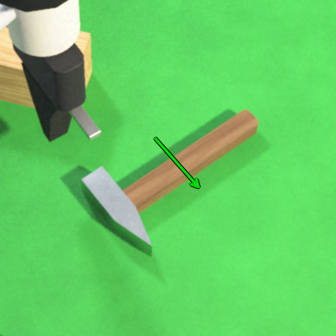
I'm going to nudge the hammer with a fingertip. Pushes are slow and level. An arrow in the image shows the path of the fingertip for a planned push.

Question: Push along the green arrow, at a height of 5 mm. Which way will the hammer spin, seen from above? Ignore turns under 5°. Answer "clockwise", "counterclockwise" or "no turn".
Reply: clockwise
